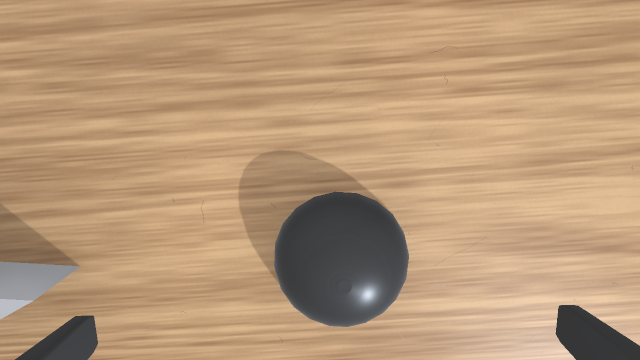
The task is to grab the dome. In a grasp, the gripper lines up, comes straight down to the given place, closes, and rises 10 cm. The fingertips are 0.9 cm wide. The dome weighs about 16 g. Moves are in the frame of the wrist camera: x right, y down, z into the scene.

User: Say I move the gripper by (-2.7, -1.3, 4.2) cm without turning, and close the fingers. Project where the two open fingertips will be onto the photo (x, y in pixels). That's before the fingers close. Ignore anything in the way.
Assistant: (82, 239) and (393, 232)

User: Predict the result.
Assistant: A finger hits the dome on the way in.
